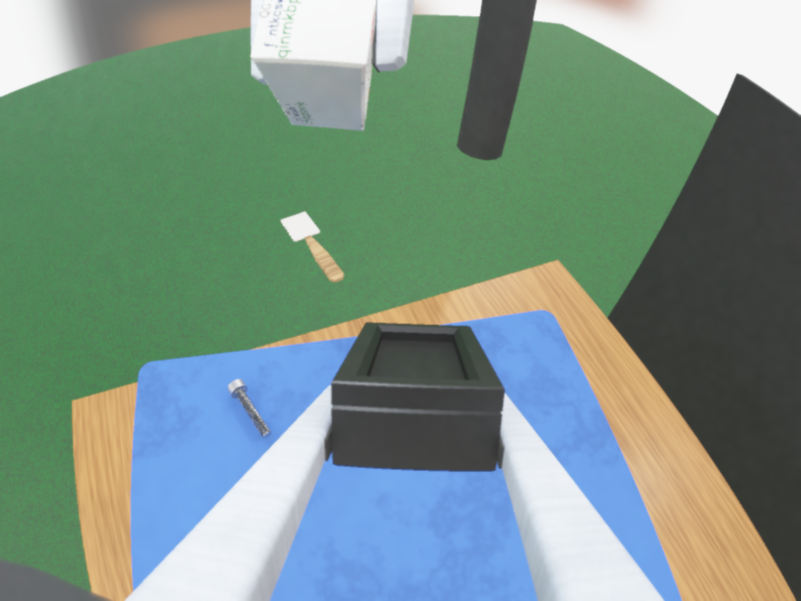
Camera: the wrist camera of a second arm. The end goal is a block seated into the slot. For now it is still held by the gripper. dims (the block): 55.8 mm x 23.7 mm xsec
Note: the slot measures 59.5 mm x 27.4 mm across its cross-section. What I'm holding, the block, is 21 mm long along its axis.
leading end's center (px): (319, 102)
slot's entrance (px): (418, 347)
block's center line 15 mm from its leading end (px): (327, 51)
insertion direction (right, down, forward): [-0.03, 0.99, 0.15]
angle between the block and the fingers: 5 deg
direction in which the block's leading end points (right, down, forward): [-0.11, 0.99, 0.13]
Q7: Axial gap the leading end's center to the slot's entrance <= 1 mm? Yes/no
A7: no
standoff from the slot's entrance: 69.6 mm
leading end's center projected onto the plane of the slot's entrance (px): (313, 366)
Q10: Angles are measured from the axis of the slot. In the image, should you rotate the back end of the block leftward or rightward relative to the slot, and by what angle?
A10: Leftward, 4°
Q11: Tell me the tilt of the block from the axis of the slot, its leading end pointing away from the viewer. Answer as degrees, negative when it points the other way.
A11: -1
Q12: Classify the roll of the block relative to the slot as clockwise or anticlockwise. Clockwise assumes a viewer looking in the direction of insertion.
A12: anticlockwise
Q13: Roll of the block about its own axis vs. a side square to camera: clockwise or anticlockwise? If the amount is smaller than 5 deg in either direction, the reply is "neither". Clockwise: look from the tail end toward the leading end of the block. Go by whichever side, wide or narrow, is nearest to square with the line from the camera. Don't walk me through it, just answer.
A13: clockwise
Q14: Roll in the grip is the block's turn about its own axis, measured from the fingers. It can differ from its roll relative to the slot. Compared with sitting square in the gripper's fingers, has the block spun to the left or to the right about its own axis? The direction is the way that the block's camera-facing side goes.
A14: right
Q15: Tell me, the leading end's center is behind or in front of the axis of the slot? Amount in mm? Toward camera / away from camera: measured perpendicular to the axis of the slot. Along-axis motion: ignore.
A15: in front, 23.4 mm
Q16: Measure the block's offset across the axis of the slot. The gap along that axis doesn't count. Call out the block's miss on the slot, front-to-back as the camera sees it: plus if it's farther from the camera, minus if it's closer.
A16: -23.4 mm
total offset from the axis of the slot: 38.3 mm
